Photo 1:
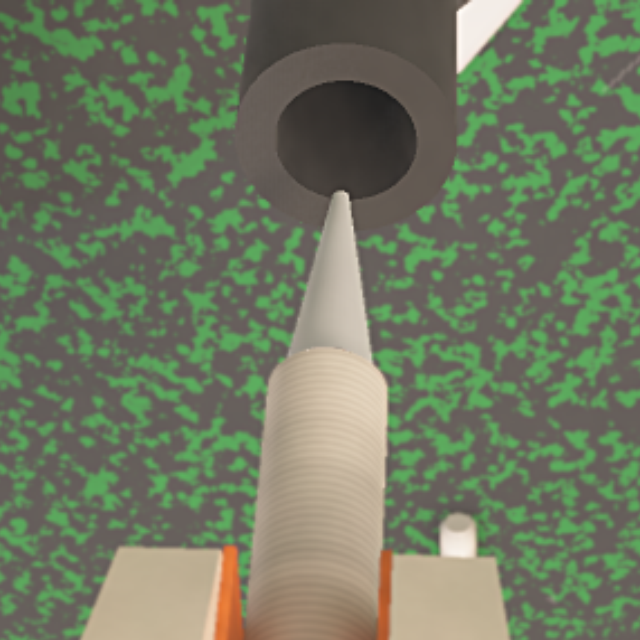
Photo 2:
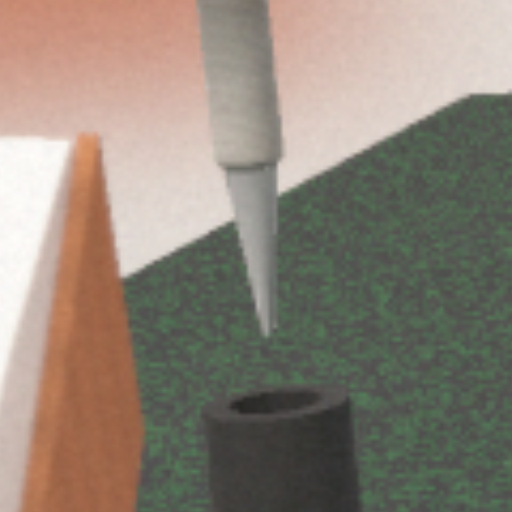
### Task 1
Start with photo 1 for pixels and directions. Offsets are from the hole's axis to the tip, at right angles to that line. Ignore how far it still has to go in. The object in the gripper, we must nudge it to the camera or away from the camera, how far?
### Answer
Away from the camera, 1.1 mm.
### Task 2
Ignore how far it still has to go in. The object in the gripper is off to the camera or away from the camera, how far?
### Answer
To the camera, 1.1 mm.
